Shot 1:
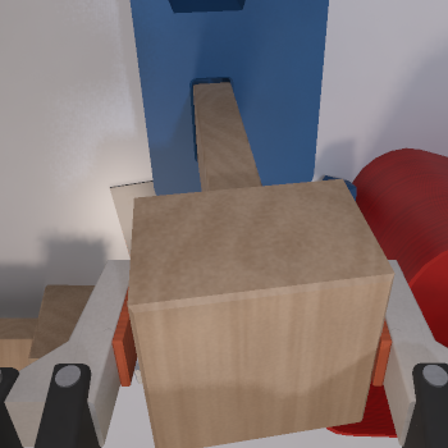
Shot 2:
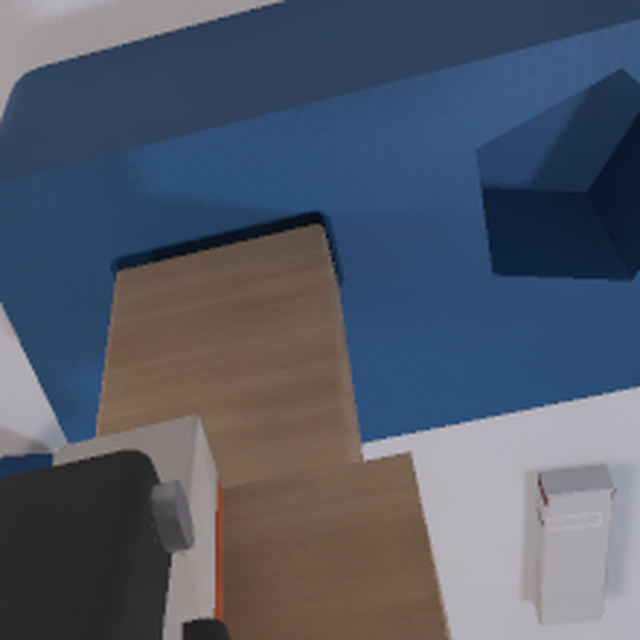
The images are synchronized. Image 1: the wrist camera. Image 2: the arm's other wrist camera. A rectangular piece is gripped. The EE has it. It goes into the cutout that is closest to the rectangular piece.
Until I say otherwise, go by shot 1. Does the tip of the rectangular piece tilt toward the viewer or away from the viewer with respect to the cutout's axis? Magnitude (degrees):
0°

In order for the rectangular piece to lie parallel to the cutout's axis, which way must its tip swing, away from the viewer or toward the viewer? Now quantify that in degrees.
0°

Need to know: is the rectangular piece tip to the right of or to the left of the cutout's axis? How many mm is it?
0.0 mm

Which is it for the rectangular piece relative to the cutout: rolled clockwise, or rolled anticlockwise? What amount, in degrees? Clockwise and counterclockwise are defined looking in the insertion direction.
0°
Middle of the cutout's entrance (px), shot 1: (213, 121)
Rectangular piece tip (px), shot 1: (213, 125)
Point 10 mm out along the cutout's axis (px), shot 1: (215, 133)
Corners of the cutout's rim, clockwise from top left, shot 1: (191, 81), (230, 78), (232, 158), (197, 161)
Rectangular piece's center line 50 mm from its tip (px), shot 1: (229, 199)
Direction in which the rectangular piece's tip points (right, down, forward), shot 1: [-0.17, -0.54, 0.83]
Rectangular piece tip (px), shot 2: (228, 283)
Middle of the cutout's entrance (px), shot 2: (228, 274)
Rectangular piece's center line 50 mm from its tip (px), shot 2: (230, 482)
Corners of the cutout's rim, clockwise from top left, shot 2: (114, 262), (322, 212), (340, 286), (141, 331)
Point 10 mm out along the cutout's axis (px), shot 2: (228, 307)
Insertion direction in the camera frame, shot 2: [-0.01, -0.65, 0.76]
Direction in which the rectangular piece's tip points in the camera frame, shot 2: [-0.01, -0.65, 0.76]
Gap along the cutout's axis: 2.9 mm
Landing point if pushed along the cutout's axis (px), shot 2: (228, 274)
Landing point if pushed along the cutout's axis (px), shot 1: (213, 121)
